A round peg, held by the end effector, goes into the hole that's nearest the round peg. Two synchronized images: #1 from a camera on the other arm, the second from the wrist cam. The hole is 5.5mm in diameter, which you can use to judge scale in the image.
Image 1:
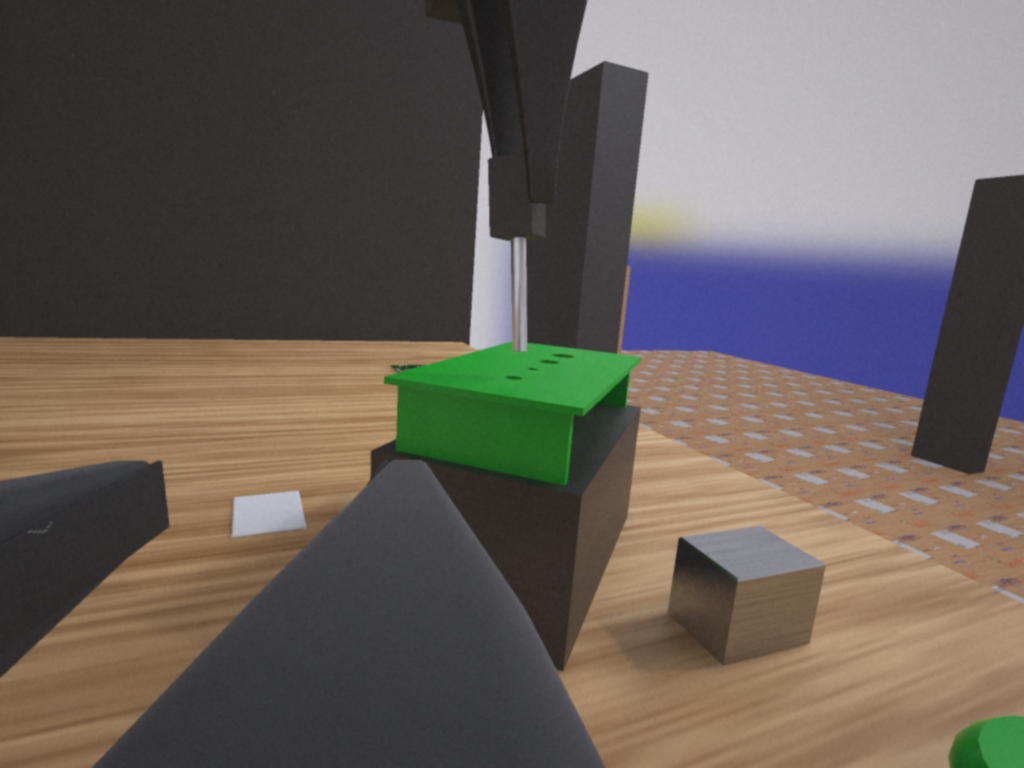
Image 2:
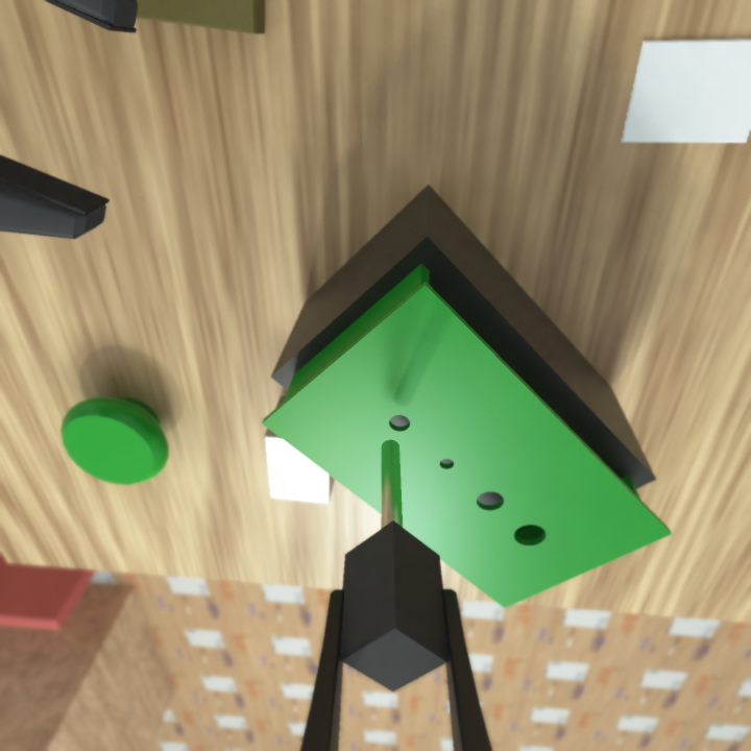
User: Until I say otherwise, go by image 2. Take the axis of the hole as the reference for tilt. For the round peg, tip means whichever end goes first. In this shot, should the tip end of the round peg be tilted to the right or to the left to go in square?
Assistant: It should be tilted to the right.

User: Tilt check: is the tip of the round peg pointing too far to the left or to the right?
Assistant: left

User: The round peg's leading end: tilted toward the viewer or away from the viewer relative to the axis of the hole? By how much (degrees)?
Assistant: away, 4°

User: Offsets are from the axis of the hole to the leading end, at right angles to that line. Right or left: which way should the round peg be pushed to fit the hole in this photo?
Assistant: It should be pushed to the right.

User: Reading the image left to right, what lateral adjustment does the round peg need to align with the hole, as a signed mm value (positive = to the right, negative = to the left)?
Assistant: +1.8 mm
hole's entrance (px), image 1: [513, 377]
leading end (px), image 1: [519, 351]
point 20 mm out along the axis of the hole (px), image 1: [518, 313]
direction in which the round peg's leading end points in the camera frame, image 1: [0.02, 0.99, 0.17]
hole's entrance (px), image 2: [399, 423]
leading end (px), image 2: [390, 446]
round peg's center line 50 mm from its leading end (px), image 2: [393, 628]
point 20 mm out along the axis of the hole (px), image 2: [395, 477]
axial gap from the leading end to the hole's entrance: 8.7 mm
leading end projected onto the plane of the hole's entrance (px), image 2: [392, 424]
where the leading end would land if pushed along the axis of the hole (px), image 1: [517, 379]
